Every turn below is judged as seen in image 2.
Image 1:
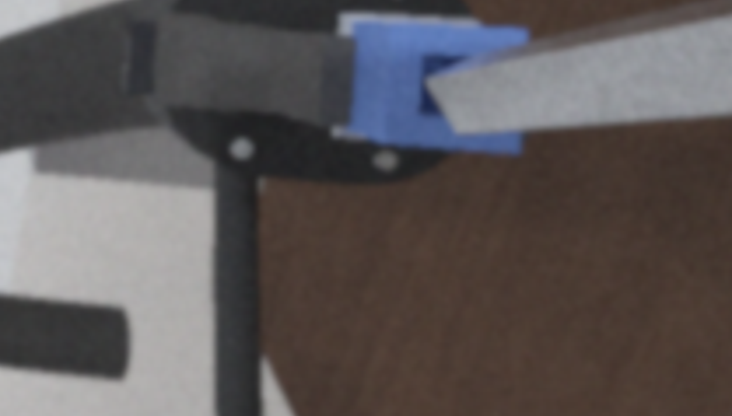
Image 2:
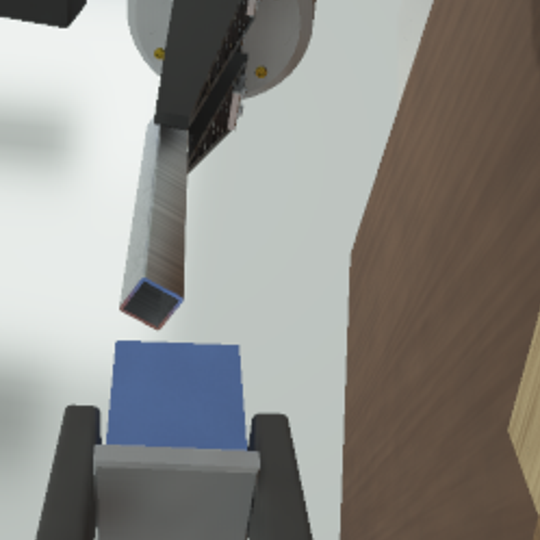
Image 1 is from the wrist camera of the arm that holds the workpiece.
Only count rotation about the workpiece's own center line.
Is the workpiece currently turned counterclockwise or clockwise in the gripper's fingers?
Clockwise
